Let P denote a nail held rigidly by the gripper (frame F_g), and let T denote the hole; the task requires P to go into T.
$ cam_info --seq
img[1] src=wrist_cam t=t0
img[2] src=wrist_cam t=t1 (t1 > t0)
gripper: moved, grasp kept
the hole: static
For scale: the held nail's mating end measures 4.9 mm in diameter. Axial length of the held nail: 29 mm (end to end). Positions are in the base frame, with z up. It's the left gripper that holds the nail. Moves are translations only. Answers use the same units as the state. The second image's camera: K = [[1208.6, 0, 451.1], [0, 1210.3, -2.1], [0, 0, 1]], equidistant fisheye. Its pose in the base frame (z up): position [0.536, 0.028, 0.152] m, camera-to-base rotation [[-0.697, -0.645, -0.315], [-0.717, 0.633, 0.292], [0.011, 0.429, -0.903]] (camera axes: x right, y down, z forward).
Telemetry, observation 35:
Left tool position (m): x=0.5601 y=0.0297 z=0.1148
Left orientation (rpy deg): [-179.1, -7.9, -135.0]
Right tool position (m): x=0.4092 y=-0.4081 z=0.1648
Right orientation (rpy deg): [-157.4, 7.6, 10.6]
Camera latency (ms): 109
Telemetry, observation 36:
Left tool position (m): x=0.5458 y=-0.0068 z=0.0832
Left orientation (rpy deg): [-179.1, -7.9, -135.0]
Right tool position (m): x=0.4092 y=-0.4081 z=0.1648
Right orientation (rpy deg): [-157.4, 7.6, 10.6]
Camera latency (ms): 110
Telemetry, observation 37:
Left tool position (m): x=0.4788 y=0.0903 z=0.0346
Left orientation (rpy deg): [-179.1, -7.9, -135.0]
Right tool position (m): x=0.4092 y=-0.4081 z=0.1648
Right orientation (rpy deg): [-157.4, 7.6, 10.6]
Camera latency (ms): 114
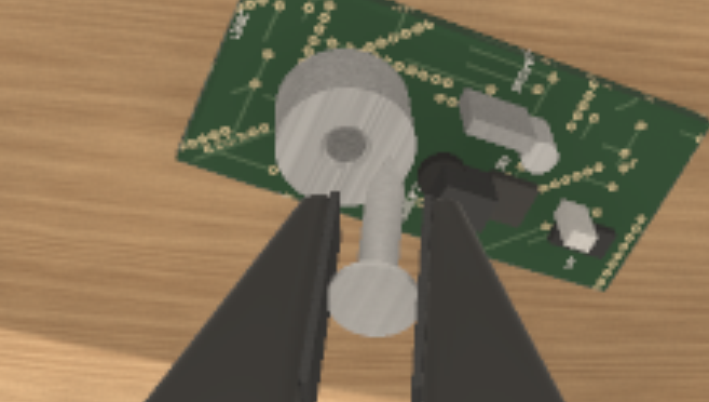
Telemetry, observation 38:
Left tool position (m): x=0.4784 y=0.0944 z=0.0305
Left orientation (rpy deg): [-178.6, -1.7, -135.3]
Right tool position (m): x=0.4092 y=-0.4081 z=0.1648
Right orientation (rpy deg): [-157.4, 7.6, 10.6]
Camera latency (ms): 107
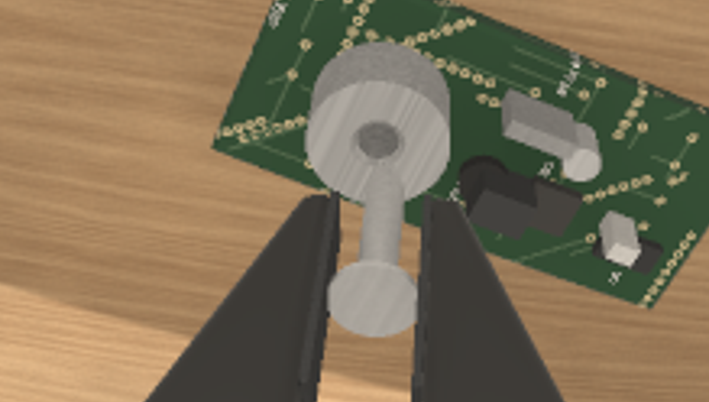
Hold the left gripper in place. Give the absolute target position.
x=0.4784 y=0.0944 z=0.0305
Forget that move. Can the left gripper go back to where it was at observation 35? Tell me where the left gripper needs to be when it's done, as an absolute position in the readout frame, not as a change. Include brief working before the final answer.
Now at x=0.4784 y=0.0944 z=0.0305
Move by x=0.0817 y=-0.0647 z=0.0843
x: 0.4784 + 0.0817 = 0.5601
y: 0.0944 - 0.0647 = 0.0297
z: 0.0305 + 0.0843 = 0.1148
Answer: x=0.5601 y=0.0297 z=0.1148
